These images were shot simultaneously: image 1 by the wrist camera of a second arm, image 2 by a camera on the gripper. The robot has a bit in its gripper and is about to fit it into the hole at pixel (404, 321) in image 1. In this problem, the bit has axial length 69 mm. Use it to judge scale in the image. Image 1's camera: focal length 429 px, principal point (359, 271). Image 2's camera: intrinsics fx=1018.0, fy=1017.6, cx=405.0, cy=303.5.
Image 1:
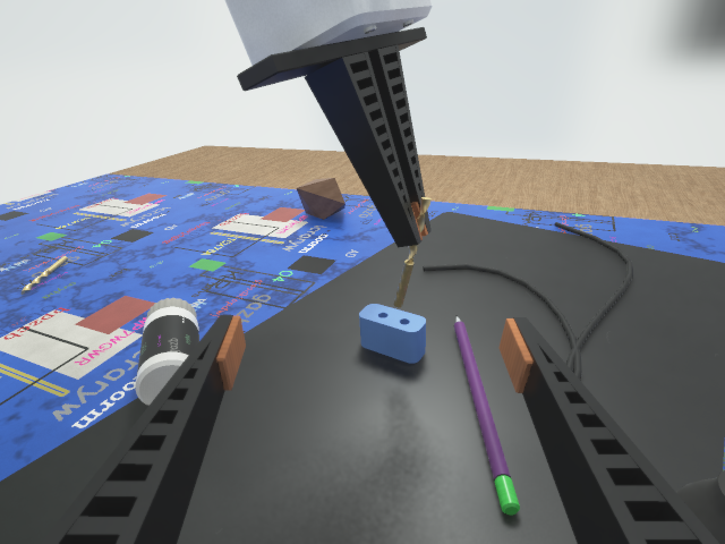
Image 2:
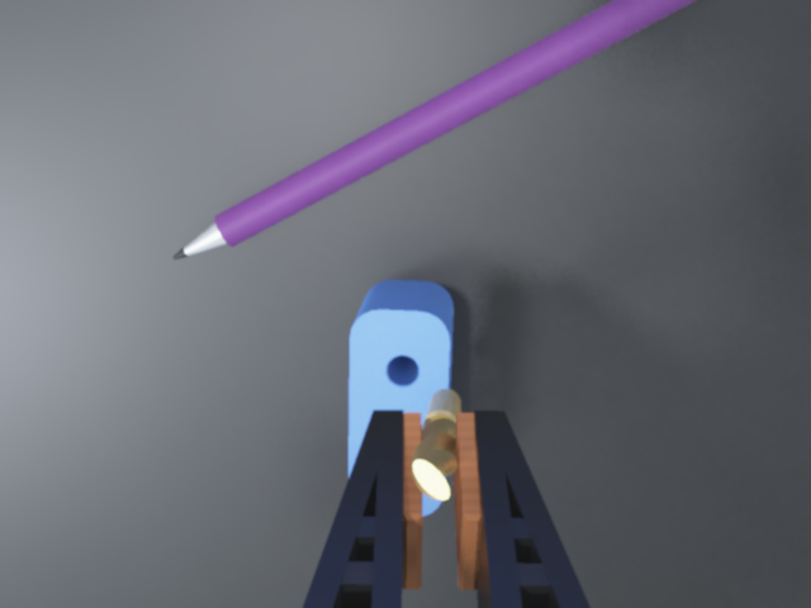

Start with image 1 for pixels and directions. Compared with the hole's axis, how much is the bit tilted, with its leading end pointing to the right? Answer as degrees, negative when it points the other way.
-12
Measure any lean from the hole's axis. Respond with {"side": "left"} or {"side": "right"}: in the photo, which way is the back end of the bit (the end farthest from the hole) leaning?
{"side": "right"}
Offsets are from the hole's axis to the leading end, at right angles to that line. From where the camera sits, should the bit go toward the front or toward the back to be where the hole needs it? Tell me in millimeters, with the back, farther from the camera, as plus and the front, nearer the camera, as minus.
+7.8 mm
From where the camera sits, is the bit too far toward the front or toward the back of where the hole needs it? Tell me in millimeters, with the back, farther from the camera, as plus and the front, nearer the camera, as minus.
-7.8 mm
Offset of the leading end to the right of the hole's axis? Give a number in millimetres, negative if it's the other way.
-3.9
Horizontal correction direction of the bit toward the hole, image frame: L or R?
R
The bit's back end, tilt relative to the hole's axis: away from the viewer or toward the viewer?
toward
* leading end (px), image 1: (397, 305)
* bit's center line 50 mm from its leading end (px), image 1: (417, 231)
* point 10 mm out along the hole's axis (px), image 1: (404, 307)
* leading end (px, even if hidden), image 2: (445, 403)
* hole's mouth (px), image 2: (402, 371)
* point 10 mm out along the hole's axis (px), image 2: (398, 389)
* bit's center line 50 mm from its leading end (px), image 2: (436, 450)
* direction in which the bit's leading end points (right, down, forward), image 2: [0.06, -0.02, 1.00]
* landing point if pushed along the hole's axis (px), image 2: (448, 372)
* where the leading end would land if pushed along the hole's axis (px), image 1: (398, 328)
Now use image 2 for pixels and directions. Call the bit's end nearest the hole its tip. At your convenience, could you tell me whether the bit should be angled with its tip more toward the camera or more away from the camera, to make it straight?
Toward
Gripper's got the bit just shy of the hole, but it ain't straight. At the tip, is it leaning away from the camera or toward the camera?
Away
